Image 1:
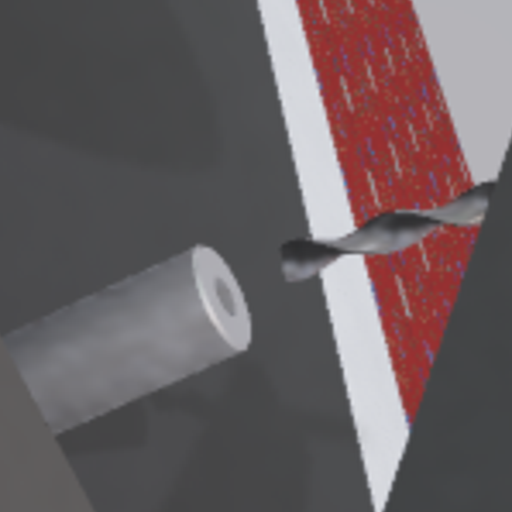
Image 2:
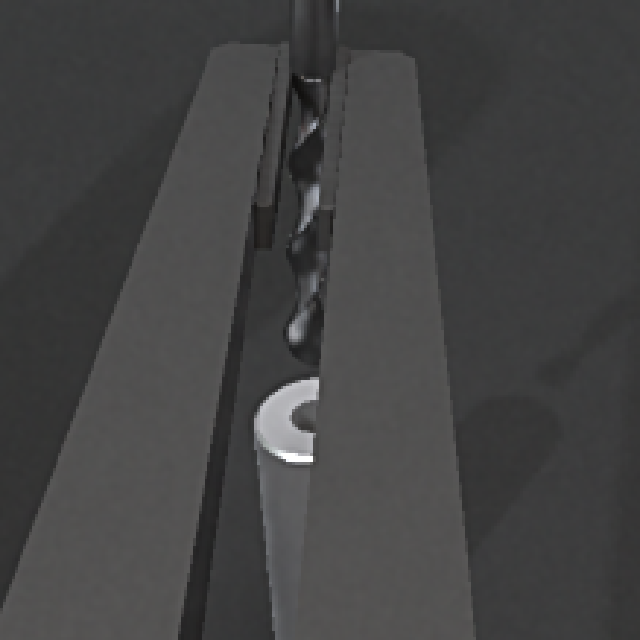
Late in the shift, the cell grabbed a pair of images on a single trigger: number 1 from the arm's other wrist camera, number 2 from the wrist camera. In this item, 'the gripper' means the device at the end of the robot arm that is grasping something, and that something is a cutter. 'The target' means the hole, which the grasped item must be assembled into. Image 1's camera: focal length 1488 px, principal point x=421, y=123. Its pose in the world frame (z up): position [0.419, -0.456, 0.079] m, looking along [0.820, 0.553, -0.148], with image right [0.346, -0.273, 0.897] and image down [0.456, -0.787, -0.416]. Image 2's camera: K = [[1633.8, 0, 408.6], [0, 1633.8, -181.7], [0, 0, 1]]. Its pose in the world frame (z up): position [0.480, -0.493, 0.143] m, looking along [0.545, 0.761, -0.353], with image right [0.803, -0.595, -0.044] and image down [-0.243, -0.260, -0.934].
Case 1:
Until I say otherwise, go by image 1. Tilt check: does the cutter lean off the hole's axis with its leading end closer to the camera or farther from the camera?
farther

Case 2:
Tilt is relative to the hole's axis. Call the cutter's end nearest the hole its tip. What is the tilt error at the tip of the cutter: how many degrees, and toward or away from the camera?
4° away from the camera

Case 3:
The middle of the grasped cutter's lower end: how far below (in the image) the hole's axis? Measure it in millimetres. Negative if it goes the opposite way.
-1

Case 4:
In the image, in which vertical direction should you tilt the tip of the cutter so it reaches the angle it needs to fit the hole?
Down
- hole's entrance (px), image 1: x=225, y=296
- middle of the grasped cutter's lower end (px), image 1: x=285, y=263
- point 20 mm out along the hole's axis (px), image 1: x=399, y=217
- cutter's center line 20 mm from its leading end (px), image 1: x=469, y=208
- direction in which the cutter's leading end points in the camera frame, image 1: [-0.93, 0.29, 0.22]
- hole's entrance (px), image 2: x=313, y=416
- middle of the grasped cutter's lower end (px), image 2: x=304, y=354
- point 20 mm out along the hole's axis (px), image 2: x=299, y=246
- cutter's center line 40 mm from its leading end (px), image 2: x=314, y=11
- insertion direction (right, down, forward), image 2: [0.04, 0.93, 0.35]
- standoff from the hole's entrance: 7 mm
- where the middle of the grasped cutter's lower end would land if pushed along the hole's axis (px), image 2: x=309, y=413
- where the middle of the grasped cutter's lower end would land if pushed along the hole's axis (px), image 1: x=223, y=291
